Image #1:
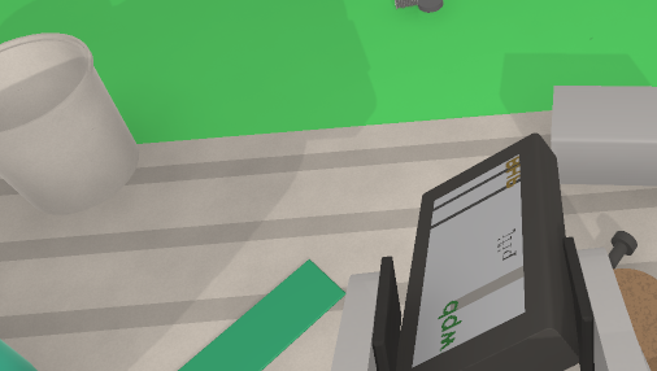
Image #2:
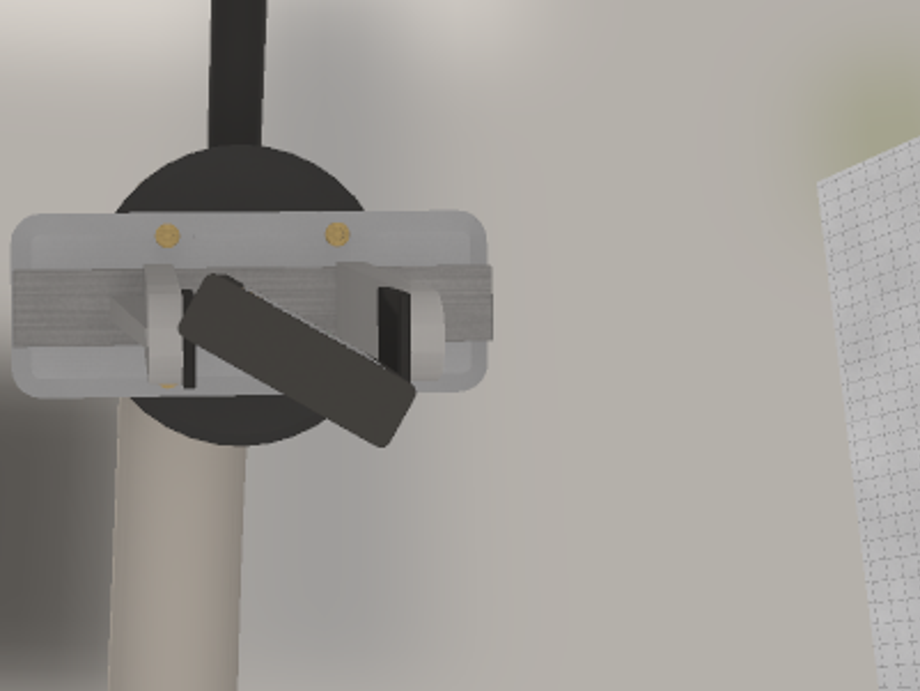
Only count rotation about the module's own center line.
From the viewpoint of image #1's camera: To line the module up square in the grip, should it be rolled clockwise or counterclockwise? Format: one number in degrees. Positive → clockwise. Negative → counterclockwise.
+30
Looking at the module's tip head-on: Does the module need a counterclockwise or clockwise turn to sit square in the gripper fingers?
Counterclockwise
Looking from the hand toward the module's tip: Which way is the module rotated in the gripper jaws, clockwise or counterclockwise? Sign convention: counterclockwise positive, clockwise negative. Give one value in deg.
+30
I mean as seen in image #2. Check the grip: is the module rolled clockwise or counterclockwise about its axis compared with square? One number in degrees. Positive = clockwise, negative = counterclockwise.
+30
